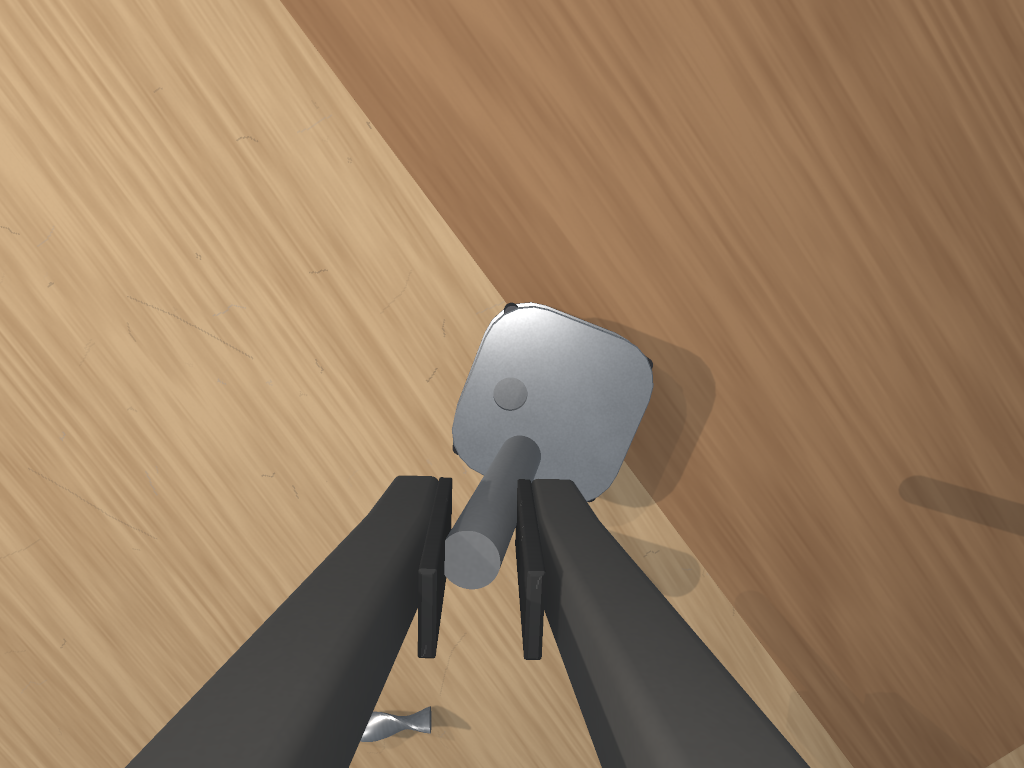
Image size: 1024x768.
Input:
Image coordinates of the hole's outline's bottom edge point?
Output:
(510, 410)

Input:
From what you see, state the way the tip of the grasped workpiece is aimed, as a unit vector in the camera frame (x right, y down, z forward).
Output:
[0.15, -0.19, 0.97]

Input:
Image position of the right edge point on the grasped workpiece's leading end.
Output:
(541, 456)

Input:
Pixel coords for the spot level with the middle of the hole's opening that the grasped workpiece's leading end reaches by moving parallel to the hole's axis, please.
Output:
(512, 392)

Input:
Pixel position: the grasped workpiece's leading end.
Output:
(520, 455)

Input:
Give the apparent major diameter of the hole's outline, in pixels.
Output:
34

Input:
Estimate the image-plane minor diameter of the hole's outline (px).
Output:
33

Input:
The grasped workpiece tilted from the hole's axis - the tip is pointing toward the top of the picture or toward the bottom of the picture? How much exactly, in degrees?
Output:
1° down

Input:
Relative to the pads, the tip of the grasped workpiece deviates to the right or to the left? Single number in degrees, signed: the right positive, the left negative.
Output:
10

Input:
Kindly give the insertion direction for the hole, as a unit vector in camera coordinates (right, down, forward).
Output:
[-0.03, -0.20, 0.98]

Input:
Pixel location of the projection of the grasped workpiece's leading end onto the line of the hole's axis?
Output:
(518, 457)

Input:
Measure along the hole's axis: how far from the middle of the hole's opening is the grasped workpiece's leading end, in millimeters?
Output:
Hard to tell from nearly end-on: roughly 56 to 79 mm. A look from the side would help.

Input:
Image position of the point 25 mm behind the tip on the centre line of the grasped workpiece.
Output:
(502, 493)

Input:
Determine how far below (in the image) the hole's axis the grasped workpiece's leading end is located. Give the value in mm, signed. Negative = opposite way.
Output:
-0.5

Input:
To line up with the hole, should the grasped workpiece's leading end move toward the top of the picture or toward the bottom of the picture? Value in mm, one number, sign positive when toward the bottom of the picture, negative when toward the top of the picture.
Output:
0.5

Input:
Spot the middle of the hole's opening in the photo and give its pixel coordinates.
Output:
(510, 394)
